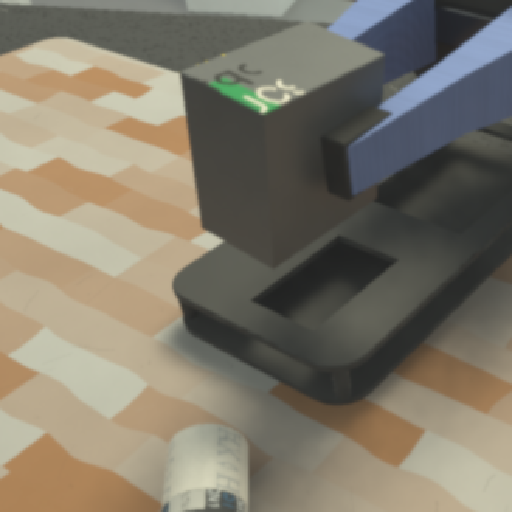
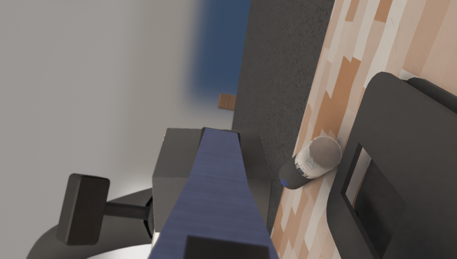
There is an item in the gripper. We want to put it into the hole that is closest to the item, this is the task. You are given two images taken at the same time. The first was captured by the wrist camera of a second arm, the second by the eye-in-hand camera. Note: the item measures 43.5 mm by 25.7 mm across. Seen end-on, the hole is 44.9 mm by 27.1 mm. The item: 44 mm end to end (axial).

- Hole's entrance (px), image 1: [327, 279]
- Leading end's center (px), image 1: [293, 213]
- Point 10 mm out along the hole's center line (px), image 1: [323, 255]
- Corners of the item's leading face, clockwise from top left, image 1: [201, 228], [309, 165], [376, 199], [273, 270]
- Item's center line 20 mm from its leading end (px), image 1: [291, 151]
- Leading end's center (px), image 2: [262, 177]
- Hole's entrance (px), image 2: [367, 197]
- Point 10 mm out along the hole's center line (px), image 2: [343, 194]
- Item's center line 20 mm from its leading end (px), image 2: [217, 176]
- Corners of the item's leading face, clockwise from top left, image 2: [259, 130], [272, 179], [266, 233], [255, 175]
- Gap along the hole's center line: 39 mm
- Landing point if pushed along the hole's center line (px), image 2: [346, 189]
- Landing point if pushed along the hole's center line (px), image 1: [310, 317]

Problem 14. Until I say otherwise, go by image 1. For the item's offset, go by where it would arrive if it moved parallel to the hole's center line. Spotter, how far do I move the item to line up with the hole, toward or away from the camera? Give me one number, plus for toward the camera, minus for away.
-19 mm

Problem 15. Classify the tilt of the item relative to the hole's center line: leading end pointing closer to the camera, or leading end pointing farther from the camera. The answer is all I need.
Farther

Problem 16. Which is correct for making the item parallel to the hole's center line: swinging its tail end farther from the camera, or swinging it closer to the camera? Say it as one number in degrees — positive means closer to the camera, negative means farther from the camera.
-4

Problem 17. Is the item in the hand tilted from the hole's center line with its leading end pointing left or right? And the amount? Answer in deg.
6 degrees left

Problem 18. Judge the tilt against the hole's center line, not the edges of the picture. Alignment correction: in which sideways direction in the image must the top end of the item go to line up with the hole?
Left

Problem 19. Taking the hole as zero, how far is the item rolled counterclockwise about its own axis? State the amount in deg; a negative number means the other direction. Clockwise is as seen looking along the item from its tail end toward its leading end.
0
